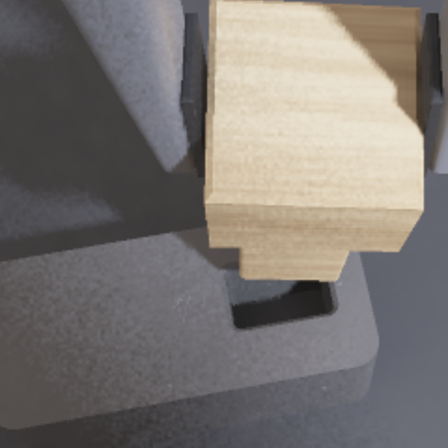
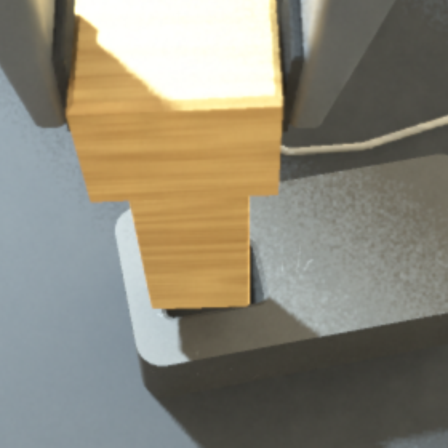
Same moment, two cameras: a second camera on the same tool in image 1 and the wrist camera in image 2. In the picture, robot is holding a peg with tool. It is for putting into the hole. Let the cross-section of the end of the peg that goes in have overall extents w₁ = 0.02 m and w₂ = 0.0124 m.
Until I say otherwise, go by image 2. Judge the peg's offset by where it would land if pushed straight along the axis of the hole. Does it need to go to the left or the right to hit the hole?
right

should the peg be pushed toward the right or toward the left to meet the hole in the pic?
toward the right

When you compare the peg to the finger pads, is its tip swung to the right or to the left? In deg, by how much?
Right, 4 degrees

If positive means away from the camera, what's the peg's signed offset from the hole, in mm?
-4.6 mm

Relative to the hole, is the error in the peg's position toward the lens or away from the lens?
Toward the lens

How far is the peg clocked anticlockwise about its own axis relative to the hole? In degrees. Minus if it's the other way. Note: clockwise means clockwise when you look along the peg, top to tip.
-11

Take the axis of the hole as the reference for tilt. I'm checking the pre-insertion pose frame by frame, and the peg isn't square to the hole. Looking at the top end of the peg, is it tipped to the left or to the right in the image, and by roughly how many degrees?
To the left, about 5°

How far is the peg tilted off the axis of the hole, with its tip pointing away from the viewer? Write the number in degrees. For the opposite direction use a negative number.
-8
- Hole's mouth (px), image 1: (278, 288)
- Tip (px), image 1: (289, 250)
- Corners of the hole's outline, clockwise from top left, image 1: (223, 267), (322, 250), (335, 310), (233, 328)
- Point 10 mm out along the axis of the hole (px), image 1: (277, 269)
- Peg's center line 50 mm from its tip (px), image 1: (306, 156)
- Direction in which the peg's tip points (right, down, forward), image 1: [-0.08, 0.16, 0.98]
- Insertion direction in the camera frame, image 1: [-0.01, 0.31, 0.95]
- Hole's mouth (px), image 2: (210, 278)
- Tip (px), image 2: (200, 281)
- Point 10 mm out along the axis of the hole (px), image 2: (212, 261)
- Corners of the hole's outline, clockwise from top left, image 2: (155, 258), (251, 241), (266, 299), (167, 317)
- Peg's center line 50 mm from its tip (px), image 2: (183, 120)
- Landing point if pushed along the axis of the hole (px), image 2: (199, 297)
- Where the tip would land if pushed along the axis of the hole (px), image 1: (290, 270)
